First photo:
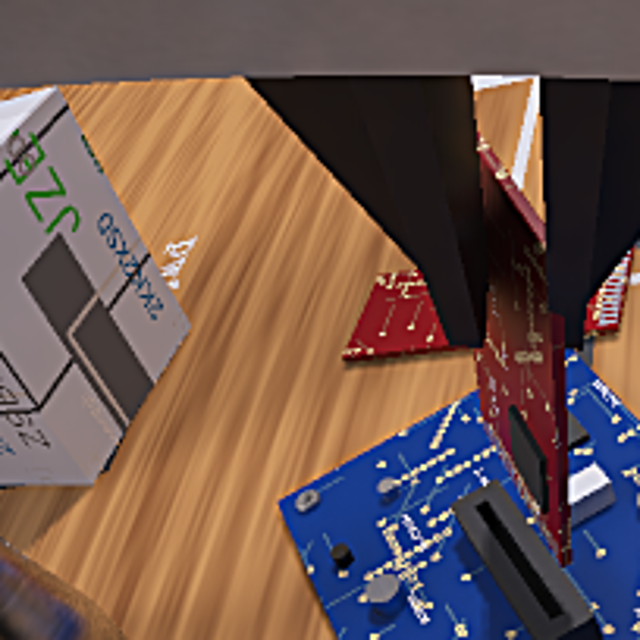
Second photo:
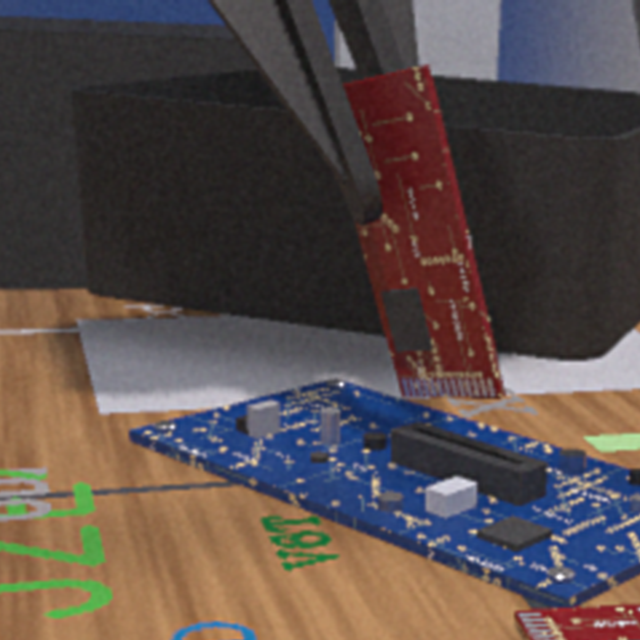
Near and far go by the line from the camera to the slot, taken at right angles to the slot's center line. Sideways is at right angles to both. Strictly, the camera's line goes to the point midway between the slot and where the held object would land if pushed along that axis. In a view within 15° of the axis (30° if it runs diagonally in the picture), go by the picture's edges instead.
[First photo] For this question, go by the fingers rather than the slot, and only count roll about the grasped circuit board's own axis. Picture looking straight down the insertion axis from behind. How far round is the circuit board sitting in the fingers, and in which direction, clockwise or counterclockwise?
27° counterclockwise
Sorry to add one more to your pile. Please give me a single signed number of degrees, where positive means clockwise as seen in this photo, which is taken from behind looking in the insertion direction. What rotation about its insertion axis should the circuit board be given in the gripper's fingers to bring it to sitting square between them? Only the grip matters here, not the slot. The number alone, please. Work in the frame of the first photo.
27
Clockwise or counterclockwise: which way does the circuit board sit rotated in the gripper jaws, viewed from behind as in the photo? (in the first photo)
Counterclockwise
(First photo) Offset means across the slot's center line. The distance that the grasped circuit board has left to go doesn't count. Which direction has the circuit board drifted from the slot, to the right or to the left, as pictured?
It has drifted to the right.
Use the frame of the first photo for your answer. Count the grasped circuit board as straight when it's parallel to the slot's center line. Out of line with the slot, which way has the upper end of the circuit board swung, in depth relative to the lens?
Toward the lens
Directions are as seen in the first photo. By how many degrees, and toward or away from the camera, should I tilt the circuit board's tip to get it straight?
13 degrees, toward the camera.
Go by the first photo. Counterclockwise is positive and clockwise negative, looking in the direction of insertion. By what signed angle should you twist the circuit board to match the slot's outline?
+3°
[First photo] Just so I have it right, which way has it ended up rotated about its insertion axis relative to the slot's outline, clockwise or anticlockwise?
Clockwise
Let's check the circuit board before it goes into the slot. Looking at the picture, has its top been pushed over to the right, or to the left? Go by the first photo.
Right
